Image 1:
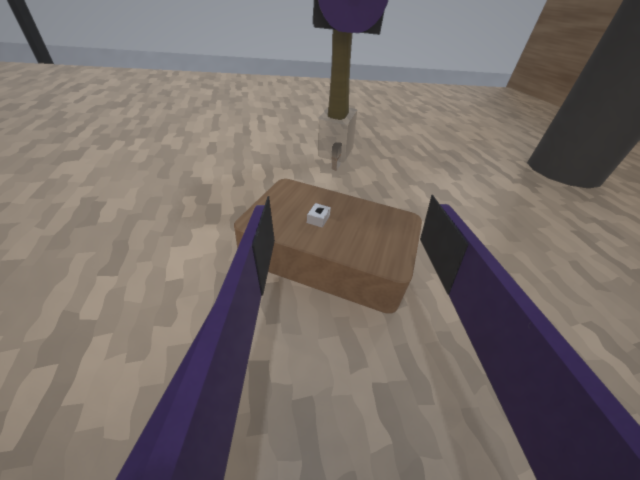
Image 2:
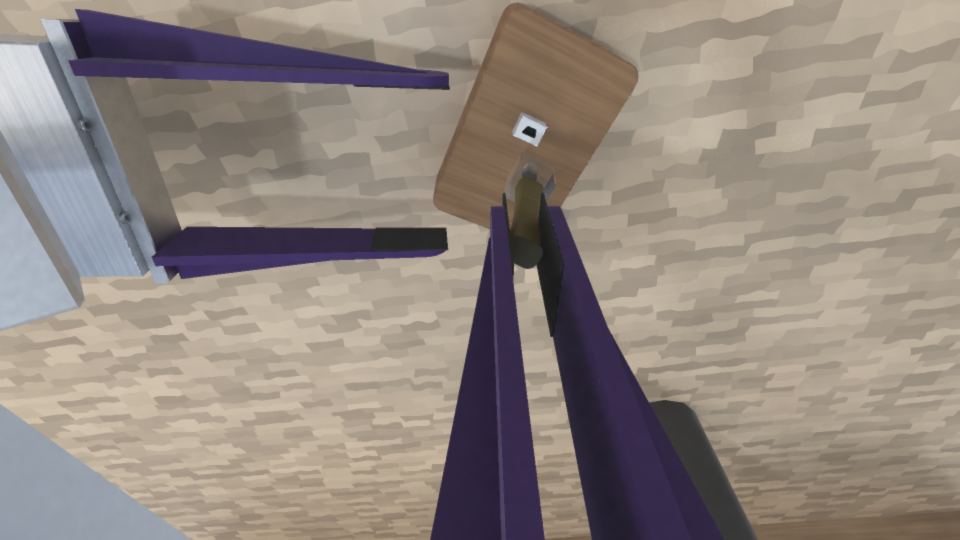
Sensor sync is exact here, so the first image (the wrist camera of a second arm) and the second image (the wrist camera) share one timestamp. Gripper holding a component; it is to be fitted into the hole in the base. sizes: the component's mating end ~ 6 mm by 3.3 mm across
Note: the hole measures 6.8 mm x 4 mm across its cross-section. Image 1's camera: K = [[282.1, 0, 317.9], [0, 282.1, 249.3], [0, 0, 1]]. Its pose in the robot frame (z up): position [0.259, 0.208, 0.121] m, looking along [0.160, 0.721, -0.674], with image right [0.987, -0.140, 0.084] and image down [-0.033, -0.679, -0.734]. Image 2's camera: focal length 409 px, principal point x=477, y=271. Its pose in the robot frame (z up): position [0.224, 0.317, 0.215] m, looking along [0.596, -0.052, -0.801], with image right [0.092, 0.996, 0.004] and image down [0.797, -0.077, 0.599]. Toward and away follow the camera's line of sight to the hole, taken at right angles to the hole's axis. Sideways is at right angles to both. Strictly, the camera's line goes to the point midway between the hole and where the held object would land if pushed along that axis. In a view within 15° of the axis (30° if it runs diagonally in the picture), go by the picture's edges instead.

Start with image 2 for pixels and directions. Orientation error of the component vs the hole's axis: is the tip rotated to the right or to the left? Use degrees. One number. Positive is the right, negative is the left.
6
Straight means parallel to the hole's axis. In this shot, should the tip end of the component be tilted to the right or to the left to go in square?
It should be tilted to the left.
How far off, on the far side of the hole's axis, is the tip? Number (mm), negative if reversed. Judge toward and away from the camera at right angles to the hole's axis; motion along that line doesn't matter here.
4.4
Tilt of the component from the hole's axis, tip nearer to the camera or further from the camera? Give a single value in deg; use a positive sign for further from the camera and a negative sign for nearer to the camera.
8
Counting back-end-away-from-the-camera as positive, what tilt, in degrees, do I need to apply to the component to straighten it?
8 degrees
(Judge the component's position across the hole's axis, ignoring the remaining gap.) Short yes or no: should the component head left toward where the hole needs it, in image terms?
No
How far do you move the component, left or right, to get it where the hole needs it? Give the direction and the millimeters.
3.8 mm right
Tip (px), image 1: x=335, y=167
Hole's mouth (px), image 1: x=319, y=210
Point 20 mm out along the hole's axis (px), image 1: x=322, y=177
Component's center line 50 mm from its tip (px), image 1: x=341, y=45
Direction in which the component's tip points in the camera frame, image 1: [0.00, 0.63, 0.78]
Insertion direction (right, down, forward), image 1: [-0.08, 0.73, 0.67]
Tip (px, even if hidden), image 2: x=531, y=167
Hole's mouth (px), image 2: x=530, y=131
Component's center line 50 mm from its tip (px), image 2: x=526, y=218
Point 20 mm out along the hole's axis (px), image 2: x=535, y=147
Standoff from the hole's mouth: 27.2 mm
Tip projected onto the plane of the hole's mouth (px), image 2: x=524, y=143
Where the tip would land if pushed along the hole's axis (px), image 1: x=329, y=212
